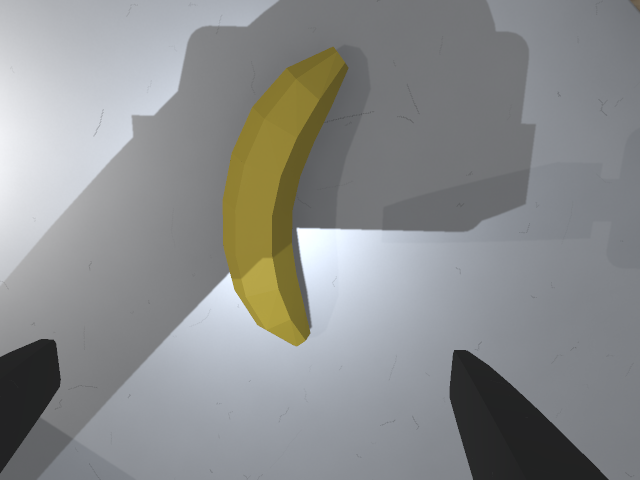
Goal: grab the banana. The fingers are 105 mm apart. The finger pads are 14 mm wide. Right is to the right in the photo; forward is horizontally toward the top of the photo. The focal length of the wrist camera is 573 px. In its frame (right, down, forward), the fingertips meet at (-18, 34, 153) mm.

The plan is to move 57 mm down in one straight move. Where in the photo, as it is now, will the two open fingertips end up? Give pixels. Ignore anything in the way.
(129, 283) and (419, 290)

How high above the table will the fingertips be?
36 mm

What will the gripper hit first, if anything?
Nothing

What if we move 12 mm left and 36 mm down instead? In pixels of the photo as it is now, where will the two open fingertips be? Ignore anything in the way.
(72, 306) and (392, 314)

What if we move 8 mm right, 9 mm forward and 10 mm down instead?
(99, 315) and (476, 324)

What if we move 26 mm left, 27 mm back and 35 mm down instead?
(38, 379) and (347, 388)
